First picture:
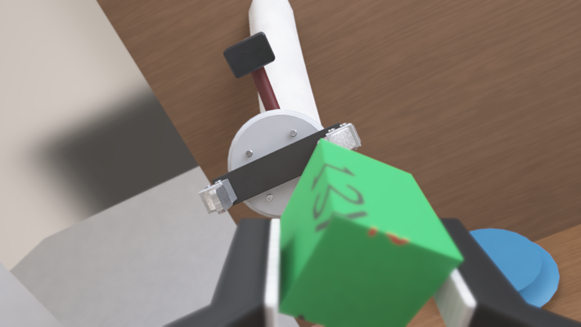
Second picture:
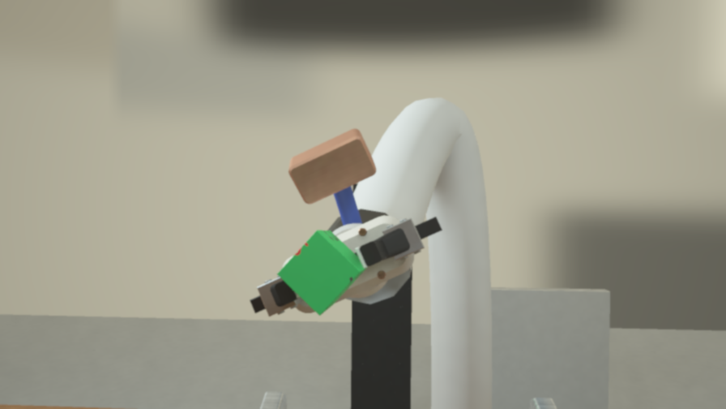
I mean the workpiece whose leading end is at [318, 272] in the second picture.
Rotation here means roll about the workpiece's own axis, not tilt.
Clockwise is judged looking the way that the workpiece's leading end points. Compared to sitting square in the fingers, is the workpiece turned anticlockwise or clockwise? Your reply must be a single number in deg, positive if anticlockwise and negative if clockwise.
-23
